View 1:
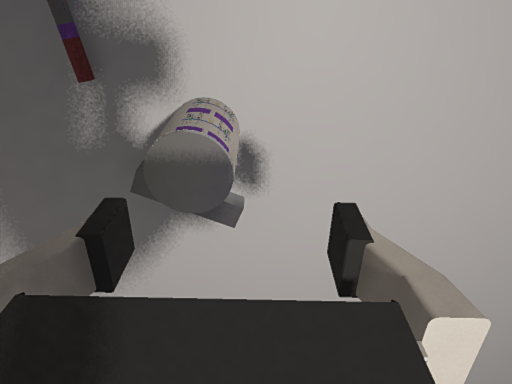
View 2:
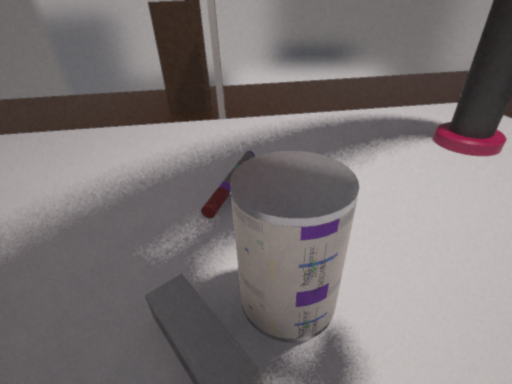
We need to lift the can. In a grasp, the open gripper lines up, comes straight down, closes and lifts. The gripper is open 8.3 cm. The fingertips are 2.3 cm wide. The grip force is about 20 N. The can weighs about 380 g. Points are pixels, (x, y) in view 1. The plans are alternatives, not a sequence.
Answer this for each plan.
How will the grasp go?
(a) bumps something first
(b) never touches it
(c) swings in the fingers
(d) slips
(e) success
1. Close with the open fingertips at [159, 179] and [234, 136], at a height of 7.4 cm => e
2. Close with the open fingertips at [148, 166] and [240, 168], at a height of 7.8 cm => e
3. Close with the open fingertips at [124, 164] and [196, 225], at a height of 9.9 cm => d
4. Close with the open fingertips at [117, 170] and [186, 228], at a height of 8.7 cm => b
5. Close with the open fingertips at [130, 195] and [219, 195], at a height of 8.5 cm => a
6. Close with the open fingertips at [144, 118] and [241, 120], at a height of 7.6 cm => d
